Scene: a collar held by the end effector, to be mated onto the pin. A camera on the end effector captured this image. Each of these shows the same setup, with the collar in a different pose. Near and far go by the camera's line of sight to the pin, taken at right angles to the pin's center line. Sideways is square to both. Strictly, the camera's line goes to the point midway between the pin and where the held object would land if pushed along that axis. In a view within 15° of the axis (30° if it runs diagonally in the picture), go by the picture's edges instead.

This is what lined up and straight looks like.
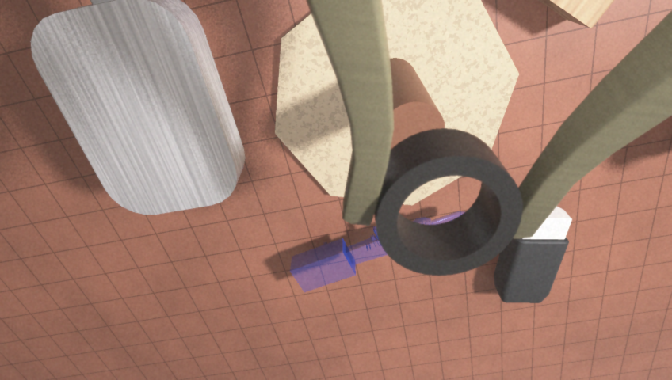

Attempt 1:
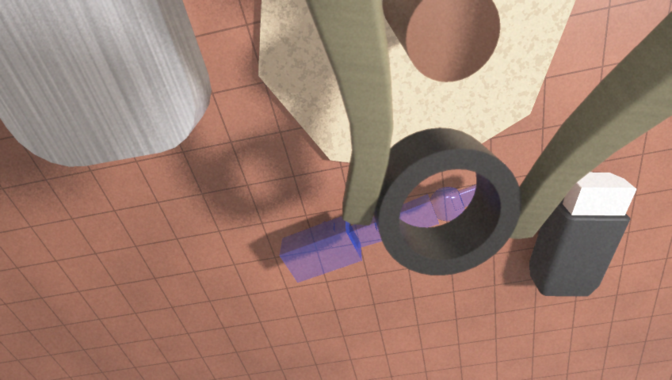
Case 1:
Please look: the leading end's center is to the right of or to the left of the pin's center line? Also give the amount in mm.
18 mm left
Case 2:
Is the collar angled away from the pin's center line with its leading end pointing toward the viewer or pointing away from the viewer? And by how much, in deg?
1.8° away
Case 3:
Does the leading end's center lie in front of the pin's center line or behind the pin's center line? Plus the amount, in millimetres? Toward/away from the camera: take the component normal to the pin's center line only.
24 mm behind

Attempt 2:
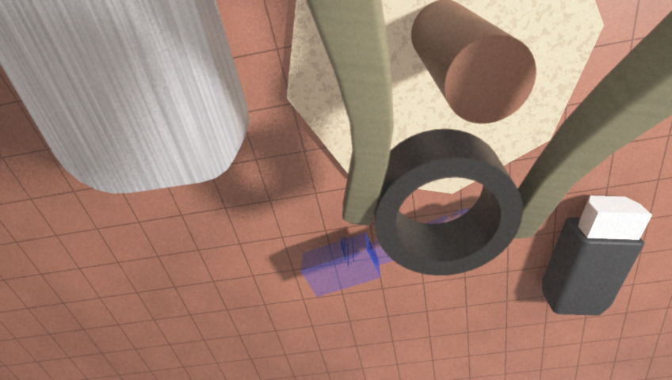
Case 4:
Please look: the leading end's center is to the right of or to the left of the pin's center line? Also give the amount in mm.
19 mm left
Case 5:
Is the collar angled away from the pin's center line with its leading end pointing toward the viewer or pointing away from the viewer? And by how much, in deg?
0.0°
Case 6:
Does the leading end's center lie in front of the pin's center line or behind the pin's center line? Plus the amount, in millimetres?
13 mm behind

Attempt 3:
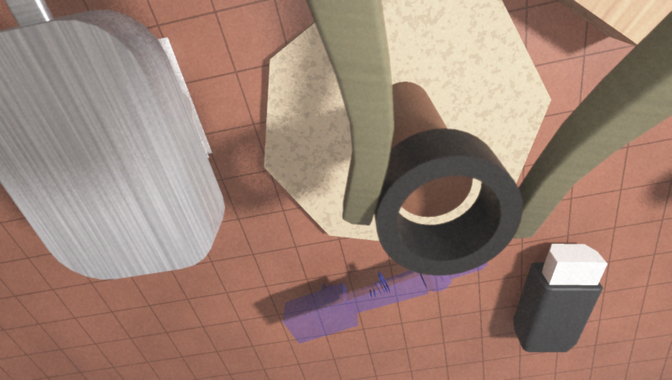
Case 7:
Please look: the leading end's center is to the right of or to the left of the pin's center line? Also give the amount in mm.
0 mm
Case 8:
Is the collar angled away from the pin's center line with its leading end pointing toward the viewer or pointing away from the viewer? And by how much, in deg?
0.1° away
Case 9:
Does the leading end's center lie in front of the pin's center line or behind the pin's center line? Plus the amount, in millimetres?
0 mm

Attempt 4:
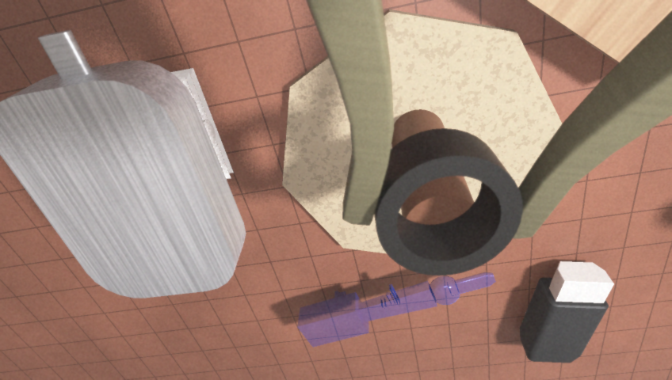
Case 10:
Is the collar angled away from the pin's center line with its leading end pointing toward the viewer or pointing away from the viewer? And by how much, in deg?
2.0° away
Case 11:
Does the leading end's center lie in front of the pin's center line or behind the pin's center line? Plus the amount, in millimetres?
12 mm in front

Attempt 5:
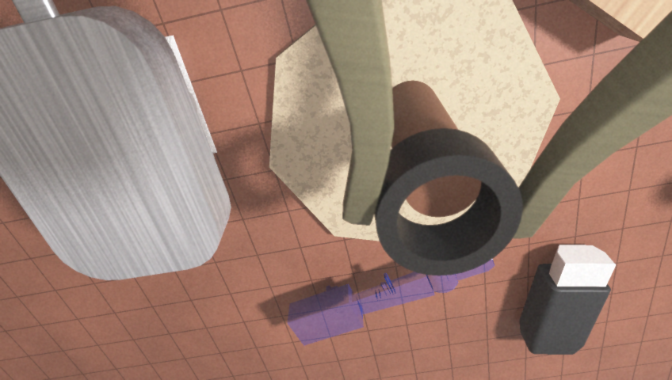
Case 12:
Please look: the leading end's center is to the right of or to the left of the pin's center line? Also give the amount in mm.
2 mm left
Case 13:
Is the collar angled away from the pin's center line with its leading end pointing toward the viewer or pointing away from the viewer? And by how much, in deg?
0.2° away

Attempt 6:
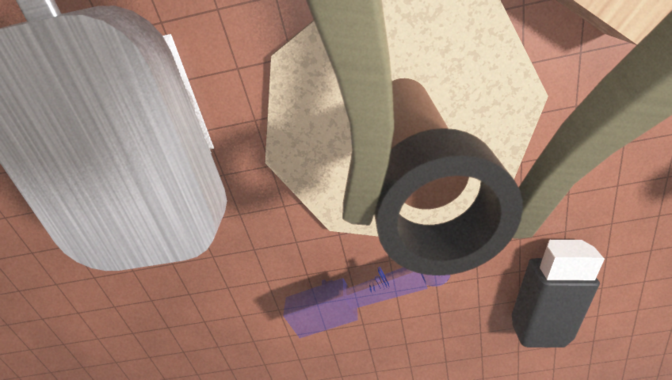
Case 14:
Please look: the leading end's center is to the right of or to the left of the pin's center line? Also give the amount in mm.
0 mm
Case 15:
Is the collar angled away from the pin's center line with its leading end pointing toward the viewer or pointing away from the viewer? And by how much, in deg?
0.5° toward

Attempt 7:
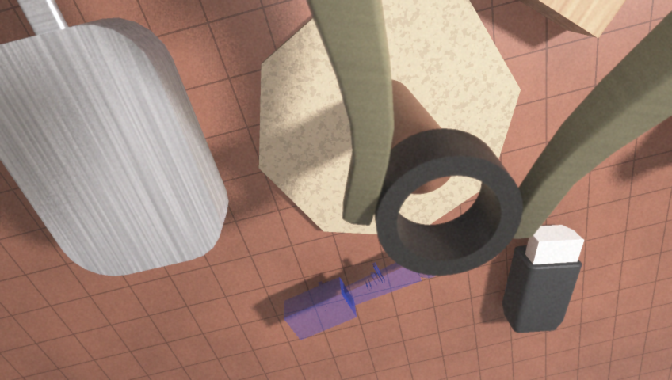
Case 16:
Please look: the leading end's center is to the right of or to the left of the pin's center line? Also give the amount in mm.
0 mm
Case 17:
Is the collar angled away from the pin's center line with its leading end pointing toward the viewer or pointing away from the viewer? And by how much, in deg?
0.0°
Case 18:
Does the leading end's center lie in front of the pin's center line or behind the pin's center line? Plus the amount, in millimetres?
0 mm
